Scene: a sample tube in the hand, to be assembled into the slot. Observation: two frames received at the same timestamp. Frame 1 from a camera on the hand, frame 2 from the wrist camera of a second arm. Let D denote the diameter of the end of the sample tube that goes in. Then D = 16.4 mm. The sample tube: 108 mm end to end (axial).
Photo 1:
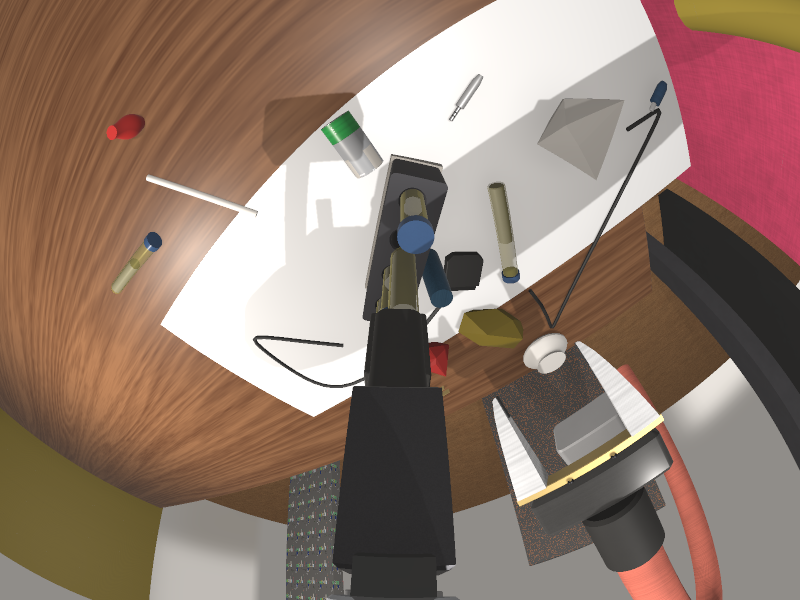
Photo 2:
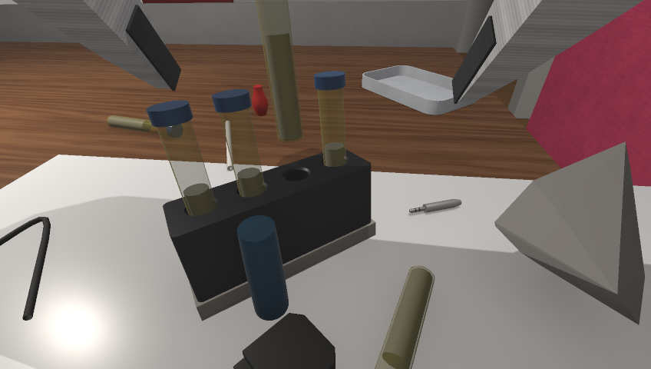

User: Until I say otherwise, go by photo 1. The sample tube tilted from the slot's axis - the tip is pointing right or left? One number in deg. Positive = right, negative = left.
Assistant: 0

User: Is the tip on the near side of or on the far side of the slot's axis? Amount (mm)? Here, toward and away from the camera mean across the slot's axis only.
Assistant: far side, 0.2 mm

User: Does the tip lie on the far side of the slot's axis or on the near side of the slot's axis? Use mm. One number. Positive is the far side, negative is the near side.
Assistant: 0.2
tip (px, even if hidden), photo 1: (403, 257)
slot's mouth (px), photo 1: (402, 240)
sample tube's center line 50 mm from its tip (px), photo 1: (403, 302)
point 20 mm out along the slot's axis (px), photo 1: (402, 252)
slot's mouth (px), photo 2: (296, 173)
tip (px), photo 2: (291, 138)
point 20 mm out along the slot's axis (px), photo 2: (292, 146)
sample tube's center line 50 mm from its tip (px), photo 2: (279, 53)
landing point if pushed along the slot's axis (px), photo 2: (296, 174)
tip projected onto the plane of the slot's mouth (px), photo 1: (402, 240)
